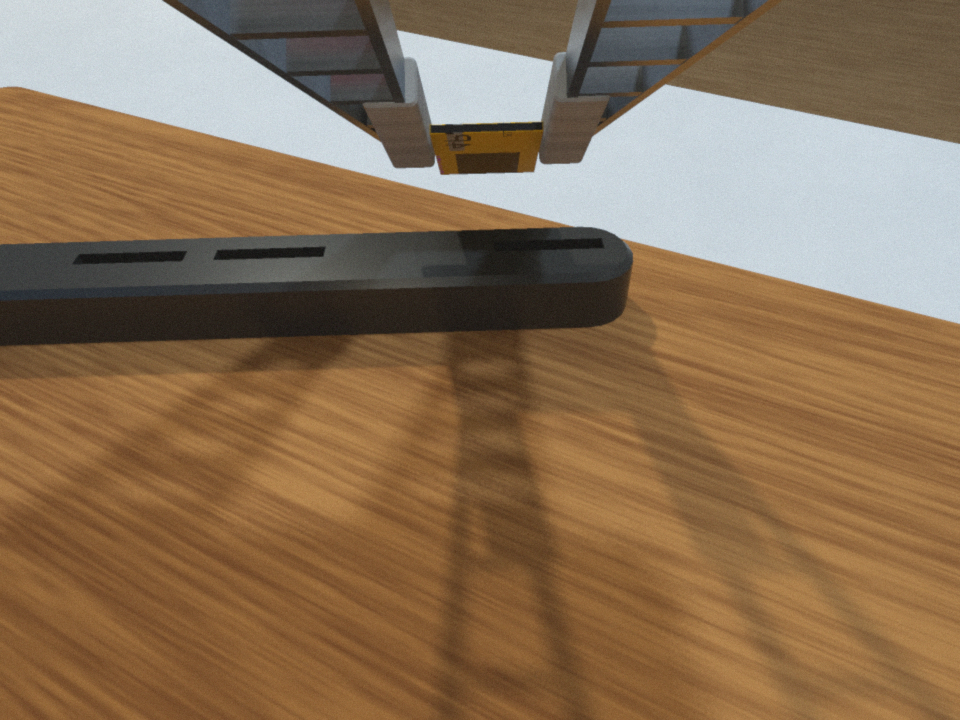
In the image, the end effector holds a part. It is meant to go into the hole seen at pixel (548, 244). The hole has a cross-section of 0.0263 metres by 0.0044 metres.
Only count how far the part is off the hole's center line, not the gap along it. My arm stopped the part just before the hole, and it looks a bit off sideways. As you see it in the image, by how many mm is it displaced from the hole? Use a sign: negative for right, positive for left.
+16 mm
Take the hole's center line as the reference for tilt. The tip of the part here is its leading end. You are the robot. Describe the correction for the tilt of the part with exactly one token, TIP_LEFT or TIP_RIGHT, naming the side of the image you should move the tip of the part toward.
TIP_RIGHT
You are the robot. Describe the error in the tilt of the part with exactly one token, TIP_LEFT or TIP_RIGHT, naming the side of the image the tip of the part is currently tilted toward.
TIP_LEFT
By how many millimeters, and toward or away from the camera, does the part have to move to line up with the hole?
21 mm toward the camera.
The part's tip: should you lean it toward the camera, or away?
toward
